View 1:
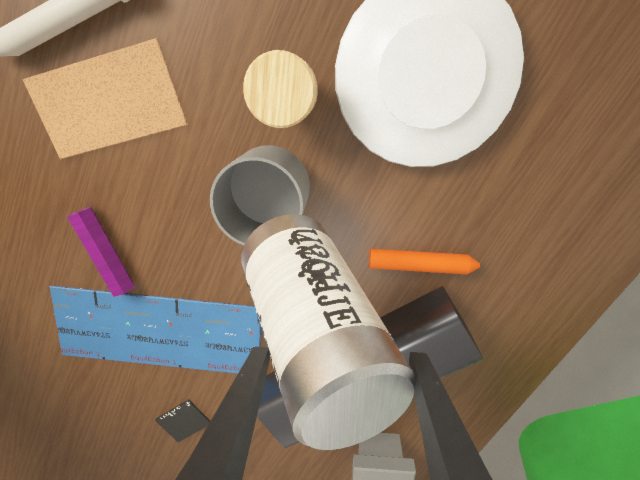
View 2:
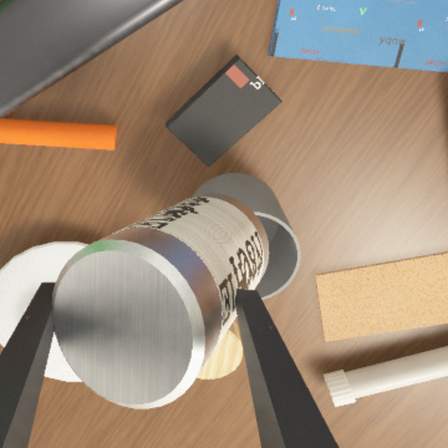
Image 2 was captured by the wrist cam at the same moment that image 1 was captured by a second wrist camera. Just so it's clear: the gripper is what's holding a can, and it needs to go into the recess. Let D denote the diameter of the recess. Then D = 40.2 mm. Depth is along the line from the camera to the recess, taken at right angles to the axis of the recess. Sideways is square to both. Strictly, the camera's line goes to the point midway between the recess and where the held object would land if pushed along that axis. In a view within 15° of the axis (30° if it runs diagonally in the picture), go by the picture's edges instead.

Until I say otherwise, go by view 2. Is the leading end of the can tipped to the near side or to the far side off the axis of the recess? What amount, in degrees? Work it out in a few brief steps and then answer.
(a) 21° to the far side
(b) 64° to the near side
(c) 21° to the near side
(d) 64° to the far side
Leading end at (215,244)
50 mm back along its center line: (166,286)
If it were straight, that would be at (236,343)
The difference has a component of 54.9 px to the near side
At about 3.03 px/mm, that's 54.9 / 3.03 = 18.1 mm
Its rear end leans asin(18.1 / 50) = 21° that way, so its leading end points to the far side
=> a

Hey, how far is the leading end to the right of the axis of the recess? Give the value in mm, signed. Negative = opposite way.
-9.8

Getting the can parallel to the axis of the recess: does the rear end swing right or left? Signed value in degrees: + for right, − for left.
17

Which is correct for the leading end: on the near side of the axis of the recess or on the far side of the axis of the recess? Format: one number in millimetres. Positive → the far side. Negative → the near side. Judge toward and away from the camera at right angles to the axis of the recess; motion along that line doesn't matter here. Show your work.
View 2: leading end at (215,244), recess at (246,259)
View 1: leading end at (285,249), recess at (256,204)
Let g be the gap along the axis, d the offset away from view 2's camera, and s the offset to the right in view 2
s ≈ -9.8 mm
In view 2 it looks -7.5 mm out along the axis: 0.56 g + 0.82 d + 0.03 s = -7.5
In view 1 it looks 8.3 mm out along the axis: 0.34 g - 0.55 d + 0.76 s = 8.3
Solving: g = 15.3 mm, d = -19.2 mm
=> -19.2
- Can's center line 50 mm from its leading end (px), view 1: (324,336)
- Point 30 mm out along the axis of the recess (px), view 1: (240,226)
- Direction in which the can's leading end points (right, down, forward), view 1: [-0.33, -0.57, 0.75]
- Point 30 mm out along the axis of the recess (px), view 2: (261,307)
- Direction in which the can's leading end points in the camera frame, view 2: [0.44, -0.06, 0.90]
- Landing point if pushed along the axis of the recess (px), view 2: (211,223)
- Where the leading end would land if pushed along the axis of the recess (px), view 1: (289,237)
